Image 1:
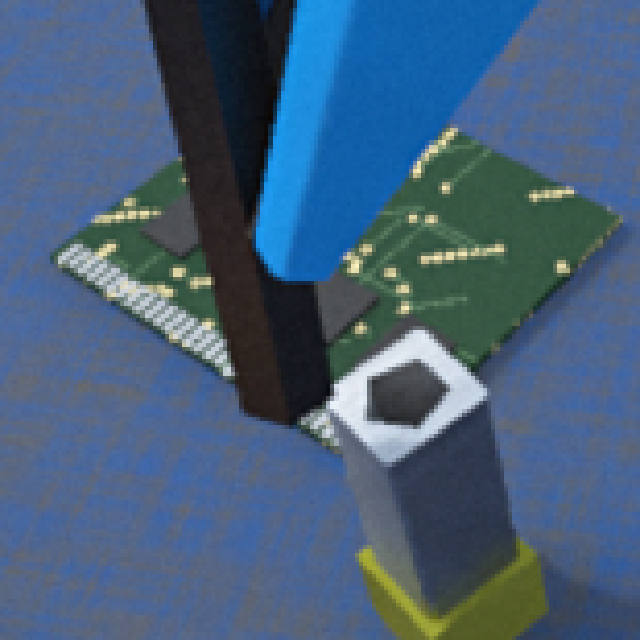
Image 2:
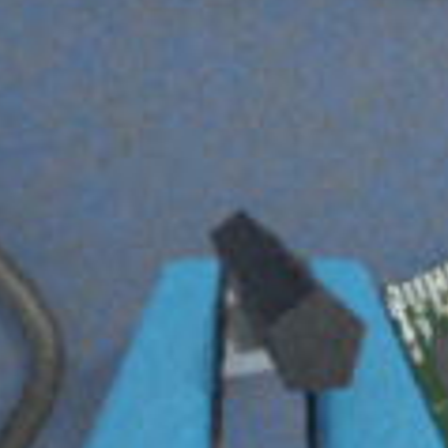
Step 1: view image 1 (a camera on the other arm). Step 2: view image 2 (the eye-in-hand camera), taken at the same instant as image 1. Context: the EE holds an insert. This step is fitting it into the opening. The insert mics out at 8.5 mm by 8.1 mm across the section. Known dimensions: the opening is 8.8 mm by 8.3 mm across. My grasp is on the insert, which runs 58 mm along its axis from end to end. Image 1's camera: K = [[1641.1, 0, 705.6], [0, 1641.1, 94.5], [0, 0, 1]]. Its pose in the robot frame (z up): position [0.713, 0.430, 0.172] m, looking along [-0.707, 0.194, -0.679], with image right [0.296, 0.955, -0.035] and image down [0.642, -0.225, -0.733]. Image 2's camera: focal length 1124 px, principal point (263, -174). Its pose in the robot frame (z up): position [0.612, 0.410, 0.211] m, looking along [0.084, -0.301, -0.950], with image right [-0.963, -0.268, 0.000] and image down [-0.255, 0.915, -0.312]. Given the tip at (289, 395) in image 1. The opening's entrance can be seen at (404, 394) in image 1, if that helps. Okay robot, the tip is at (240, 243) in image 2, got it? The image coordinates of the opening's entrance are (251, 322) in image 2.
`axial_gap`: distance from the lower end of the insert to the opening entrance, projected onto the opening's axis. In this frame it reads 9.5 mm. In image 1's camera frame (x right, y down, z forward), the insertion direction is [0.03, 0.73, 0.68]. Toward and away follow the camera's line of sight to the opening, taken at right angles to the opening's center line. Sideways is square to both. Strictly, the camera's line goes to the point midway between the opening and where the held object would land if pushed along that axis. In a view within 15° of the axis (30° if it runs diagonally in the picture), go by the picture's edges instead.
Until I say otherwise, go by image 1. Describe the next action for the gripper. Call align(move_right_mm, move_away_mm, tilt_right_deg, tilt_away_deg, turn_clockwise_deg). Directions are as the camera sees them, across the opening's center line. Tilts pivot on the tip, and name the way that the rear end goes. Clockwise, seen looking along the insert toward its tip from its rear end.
align(10.2, 3.4, -4, -9, -10)
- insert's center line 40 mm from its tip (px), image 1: (207, 19)
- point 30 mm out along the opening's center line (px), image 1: (349, 182)
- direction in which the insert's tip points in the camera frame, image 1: [0.02, 0.84, 0.55]
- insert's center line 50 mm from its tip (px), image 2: (303, 324)
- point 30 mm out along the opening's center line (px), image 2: (249, 351)
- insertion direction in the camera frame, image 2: [0.00, 0.31, 0.95]
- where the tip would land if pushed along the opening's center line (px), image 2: (241, 240)
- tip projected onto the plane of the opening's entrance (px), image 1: (309, 455)
